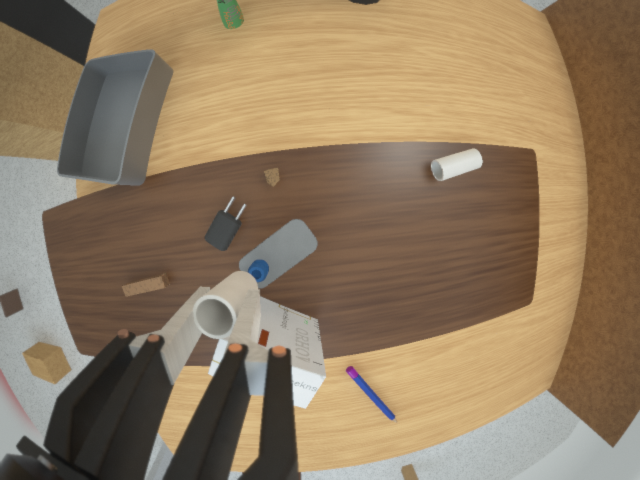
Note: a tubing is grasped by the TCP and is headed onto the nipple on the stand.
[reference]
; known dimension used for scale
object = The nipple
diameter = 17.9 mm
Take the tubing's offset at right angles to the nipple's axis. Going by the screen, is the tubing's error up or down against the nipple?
The error is up on the screen.
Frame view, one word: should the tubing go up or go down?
down
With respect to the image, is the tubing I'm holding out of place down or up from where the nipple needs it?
up
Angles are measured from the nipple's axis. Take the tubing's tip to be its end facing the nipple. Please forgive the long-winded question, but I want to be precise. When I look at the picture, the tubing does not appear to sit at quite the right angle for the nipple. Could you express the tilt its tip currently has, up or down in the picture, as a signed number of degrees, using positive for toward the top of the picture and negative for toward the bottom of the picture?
-4°
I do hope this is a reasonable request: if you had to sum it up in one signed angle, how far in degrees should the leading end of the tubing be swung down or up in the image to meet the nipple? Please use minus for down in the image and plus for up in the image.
+4°
